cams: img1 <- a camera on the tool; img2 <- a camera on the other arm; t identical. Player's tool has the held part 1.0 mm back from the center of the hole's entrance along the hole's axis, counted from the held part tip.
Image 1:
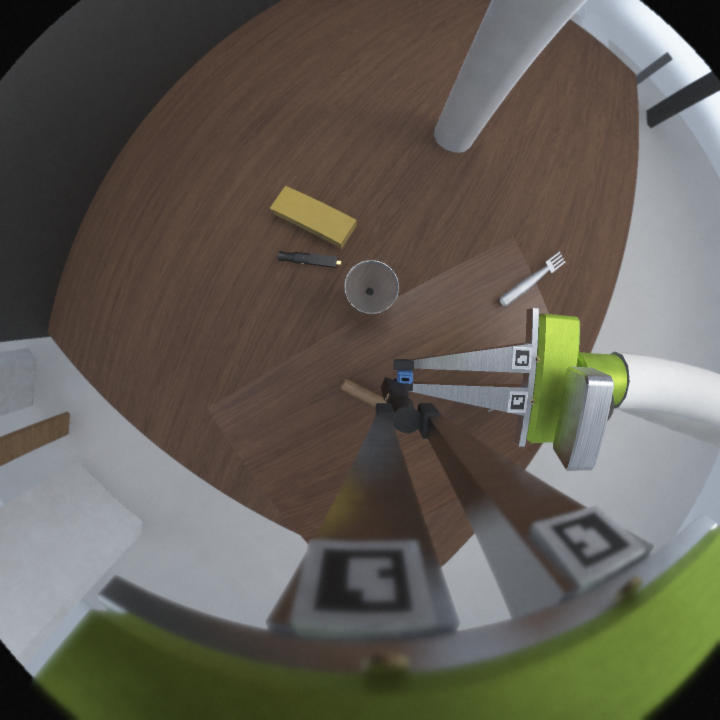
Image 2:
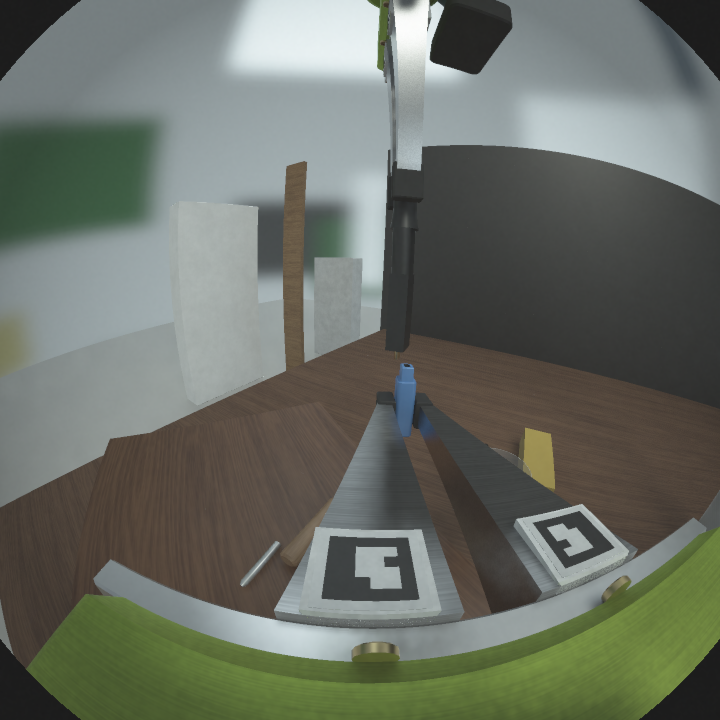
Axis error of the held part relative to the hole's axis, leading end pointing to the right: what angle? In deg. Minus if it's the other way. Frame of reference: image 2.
-0.7
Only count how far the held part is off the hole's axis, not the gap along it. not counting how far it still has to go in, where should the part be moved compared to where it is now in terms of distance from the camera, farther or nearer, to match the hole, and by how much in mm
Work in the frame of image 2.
nearer, 9.7 mm
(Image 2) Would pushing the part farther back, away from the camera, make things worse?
Yes
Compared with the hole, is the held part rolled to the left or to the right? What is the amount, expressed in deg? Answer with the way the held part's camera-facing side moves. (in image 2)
Can't tell exactly from this view: somewhere between 26.0° left and 6.0° right. I'd look again from closer, or from another side.
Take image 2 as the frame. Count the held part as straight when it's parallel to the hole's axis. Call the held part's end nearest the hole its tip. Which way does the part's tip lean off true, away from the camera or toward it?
Away
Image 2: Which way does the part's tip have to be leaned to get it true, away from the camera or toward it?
Toward
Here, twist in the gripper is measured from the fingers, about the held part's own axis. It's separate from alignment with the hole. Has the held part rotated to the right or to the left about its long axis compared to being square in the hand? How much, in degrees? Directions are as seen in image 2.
Can't tell exactly from this view: probably between 37.0° left and 6.0° left. I'd look again from closer, or from another side.
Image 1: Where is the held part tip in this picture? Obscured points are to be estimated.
(390,383)
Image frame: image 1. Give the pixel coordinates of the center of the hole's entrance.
(405,379)
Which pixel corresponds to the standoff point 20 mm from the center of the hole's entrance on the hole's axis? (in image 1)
(406,385)
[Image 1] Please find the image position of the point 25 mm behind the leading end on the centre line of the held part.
(394,392)
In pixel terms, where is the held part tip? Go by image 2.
(396,358)
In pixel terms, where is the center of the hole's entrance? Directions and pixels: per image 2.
(407,365)
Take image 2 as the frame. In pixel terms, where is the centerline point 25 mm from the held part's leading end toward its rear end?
(400,303)
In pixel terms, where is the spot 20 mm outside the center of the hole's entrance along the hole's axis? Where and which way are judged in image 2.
(410,318)
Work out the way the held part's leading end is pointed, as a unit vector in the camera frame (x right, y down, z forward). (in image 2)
[-0.04, 0.95, 0.32]
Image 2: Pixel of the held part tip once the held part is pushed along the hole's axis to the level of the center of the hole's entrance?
(396,360)
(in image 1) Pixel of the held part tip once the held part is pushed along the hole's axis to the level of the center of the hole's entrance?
(390,383)
